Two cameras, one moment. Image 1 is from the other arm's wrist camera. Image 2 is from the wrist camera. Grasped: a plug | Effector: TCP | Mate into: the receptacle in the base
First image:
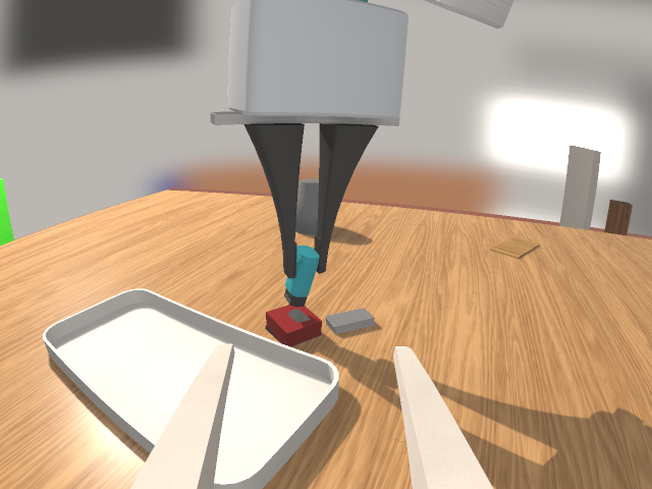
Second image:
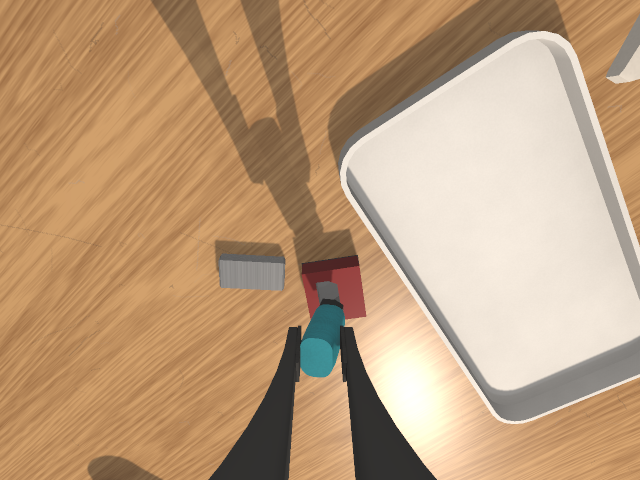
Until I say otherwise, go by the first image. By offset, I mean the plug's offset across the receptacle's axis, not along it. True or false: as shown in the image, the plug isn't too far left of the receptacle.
False

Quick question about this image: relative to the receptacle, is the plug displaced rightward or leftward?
It's displaced leftward.

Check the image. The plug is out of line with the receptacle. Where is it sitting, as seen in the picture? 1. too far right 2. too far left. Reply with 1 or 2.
2

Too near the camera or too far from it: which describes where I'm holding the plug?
Too far from it.

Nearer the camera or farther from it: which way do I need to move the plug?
Nearer the camera.

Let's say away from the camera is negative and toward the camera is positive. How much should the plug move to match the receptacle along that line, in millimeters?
+3.1 mm

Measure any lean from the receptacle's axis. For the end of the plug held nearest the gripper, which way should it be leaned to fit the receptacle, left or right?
left

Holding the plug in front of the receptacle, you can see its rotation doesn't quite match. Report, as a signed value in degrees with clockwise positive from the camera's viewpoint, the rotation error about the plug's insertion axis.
+9.4 degrees

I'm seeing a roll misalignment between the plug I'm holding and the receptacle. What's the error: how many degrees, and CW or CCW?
9.4° CW

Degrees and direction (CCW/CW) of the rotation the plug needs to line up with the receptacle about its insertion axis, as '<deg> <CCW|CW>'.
9.4 CCW
